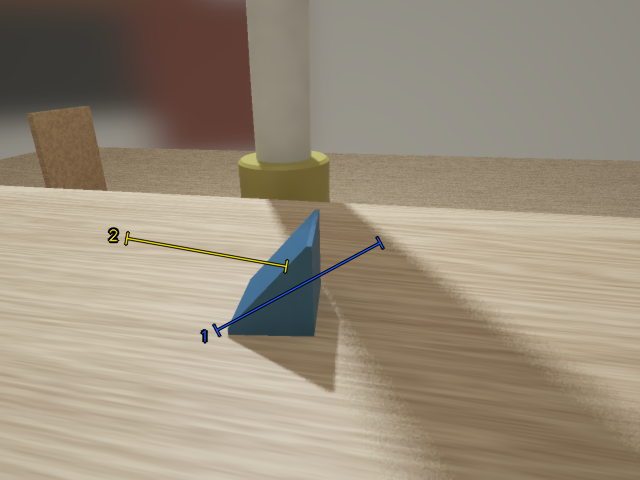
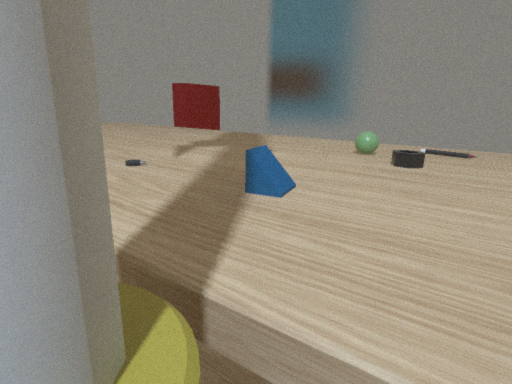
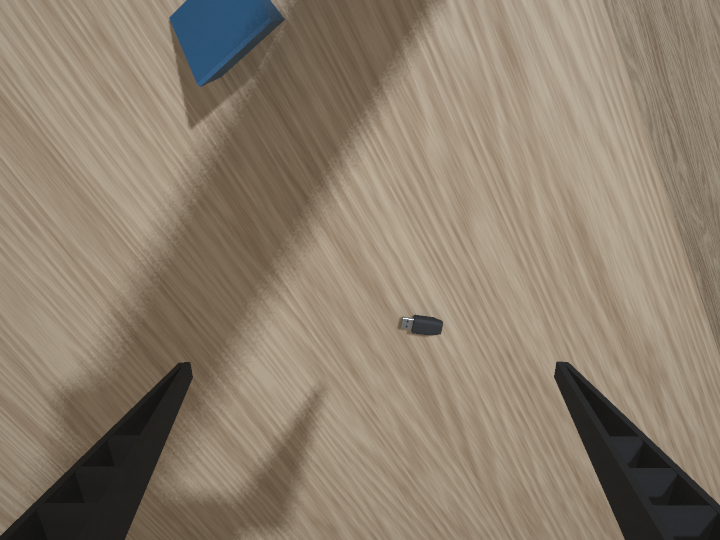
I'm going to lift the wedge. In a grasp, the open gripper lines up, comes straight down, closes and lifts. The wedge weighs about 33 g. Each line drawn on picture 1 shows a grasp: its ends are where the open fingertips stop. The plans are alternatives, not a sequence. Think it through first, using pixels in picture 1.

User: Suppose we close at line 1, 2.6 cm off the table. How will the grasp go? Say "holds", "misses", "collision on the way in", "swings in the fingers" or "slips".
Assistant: Open fingertips: (216, 330) and (380, 242)
Way in: clear.
The fingers overlap it by 1.5 cm from their tips.
They meet a corner or a slope.
That's too steep for friction to hold.
Answer: slips

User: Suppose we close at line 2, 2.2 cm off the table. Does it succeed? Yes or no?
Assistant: Open fingertips: (126, 238) and (286, 266)
Way in: a finger hits the wedge at (293, 246).
Answer: No
